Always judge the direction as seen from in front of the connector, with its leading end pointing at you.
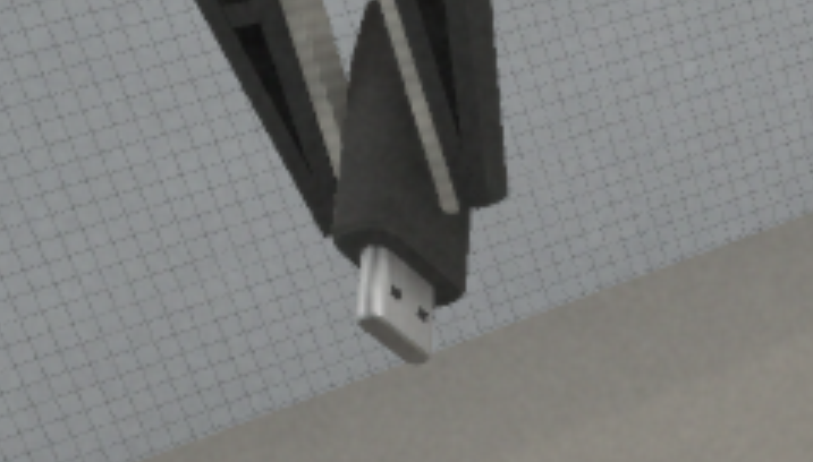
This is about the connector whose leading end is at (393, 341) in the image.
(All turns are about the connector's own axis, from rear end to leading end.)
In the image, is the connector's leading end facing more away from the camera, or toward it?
toward
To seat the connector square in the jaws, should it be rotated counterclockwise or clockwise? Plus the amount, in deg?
6.9° clockwise
